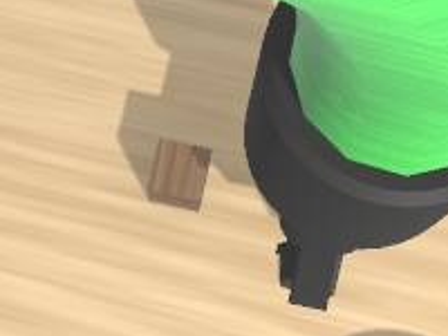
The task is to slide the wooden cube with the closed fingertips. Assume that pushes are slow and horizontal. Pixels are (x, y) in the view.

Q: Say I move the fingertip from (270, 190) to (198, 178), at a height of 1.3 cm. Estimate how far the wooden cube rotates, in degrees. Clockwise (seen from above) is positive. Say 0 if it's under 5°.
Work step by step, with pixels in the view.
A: In the view, it goes mostly left.
The center of mass is at (179, 175).
The push's line passes through the center of mass.
Pushing left, through the center of mass, slides it with almost no turn.
Answer: 0
